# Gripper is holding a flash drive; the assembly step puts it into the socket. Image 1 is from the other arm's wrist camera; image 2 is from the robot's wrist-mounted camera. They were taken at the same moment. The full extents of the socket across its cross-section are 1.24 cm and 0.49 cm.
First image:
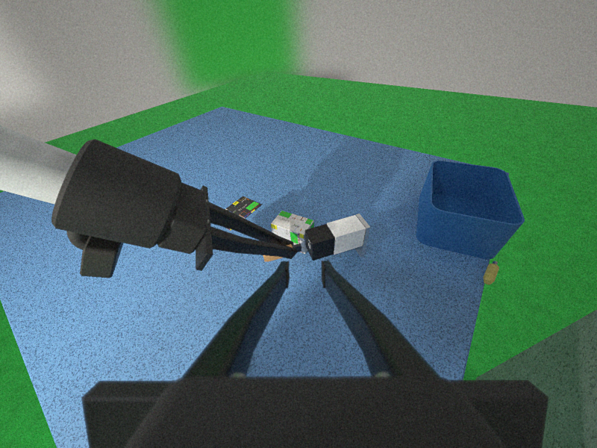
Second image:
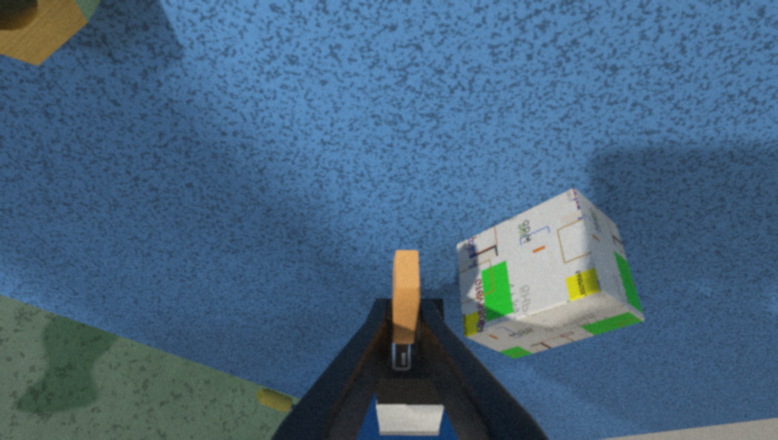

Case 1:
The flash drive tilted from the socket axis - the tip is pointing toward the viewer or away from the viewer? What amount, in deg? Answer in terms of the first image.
1° toward
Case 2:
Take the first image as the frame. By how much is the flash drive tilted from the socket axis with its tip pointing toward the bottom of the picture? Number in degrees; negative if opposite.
2
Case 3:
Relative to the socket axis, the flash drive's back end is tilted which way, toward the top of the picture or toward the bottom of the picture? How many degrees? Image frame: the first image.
2° up
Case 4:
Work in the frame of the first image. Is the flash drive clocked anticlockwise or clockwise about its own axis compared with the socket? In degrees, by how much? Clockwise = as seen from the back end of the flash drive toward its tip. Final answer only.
1° anticlockwise
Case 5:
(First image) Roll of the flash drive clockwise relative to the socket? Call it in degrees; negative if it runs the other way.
-1
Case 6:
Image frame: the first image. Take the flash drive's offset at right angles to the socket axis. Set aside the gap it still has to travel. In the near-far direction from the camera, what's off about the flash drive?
It's too far from the camera.
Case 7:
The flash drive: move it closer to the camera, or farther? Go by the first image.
Closer
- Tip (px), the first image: (301, 247)
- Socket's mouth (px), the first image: (309, 244)
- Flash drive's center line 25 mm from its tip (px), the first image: (283, 252)
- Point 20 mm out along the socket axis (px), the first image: (295, 248)
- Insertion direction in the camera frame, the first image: [0.95, -0.26, 0.19]
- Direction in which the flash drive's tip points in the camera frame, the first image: [0.96, -0.24, 0.16]
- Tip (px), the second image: (401, 337)
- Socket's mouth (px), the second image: (401, 352)
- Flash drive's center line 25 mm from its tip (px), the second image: (404, 308)
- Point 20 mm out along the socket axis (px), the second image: (401, 331)
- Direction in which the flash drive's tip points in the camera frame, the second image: [-0.01, 0.58, 0.81]
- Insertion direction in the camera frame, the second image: [0.03, 0.58, 0.81]
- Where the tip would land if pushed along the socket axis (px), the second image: (401, 349)
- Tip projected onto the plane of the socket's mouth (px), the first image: (309, 244)
